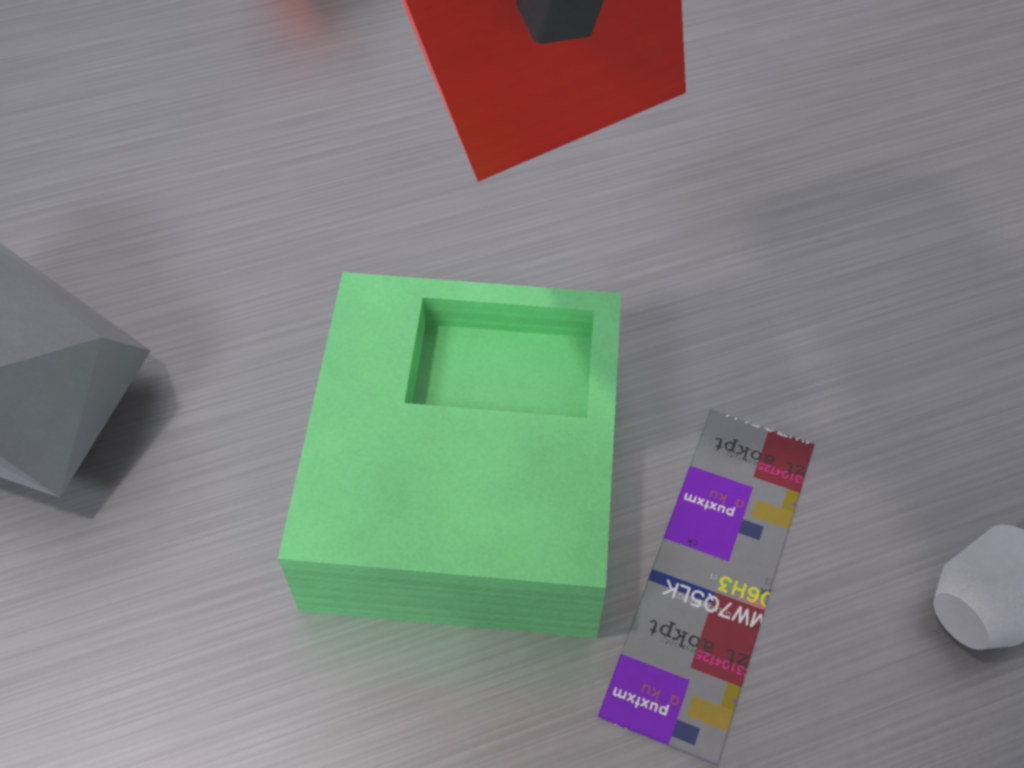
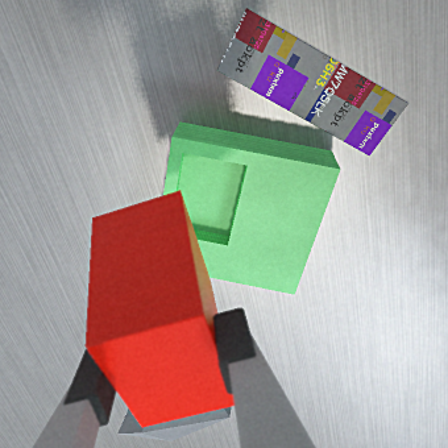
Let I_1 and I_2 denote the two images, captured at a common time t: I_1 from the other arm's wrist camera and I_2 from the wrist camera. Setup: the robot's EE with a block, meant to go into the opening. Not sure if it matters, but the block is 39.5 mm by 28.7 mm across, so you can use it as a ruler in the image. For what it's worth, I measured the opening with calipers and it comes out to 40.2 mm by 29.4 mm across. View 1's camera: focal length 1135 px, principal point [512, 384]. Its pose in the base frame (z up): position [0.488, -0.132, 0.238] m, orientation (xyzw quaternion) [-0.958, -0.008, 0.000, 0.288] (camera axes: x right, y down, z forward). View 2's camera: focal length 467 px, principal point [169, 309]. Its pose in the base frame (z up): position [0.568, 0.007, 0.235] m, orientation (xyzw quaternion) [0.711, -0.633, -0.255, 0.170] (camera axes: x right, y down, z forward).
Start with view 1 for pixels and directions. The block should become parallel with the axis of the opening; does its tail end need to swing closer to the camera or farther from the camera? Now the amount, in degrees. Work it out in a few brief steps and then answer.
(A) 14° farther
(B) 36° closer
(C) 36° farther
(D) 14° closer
If it were straight, the block would be seen about 49° from end-on
It's seen about 35° from end-on
Its tail end leans 49 - 35 = 14° closer to the camera, so its leading end points farther from the camera
Answer: A

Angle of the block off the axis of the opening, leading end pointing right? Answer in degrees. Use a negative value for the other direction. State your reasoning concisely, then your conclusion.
Leading end at [552, 76]
10 mm back along its center line: [544, 42]
If it were straight, that would be at [554, 31]
The difference has a component of 9.8 px left
At about 5.82 px/mm, that's 9.8 / 5.82 = 1.7 mm
Its tail end leans asin(1.7 / 10) = 10° that way, so its leading end points right
Answer: +10

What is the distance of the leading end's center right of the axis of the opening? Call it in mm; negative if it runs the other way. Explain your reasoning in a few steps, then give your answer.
Leading end at [552, 76], opening at [501, 355]
Gap along the axis ≈ 70.4 mm
Pushed straight in, it lands at [541, 312]
Its miss has a component of 39.1 px right
Scale that way ≈ 4.38 px/mm
Offset = 39.1 / 4.38 = 8.9 mm
Answer: +8.9

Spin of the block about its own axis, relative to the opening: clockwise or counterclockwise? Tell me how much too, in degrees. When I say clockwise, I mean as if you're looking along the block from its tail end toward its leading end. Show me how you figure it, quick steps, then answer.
Across its leading end, its midline runs from [451, 119] to [653, 32]
Matched to the opening, that would run from [445, 80] to [662, 72]
So it's rolled about 25° counterclockwise
Answer: counterclockwise, 25°

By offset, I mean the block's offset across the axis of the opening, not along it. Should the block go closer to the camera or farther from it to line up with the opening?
Closer
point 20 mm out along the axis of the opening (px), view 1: [501, 301]
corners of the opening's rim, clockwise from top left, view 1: [422, 297], [594, 310], [587, 417], [404, 403]
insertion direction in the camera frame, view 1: [0.00, 0.55, 0.83]
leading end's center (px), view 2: [155, 251]
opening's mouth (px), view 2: [206, 201]
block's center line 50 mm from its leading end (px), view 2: [168, 371]
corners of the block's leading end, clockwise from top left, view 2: [92, 217], [180, 189], [210, 280], [135, 301]
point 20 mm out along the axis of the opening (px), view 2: [202, 219]
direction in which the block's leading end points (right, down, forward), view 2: [-0.08, -0.71, 0.70]
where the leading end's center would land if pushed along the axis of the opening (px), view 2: [182, 179]
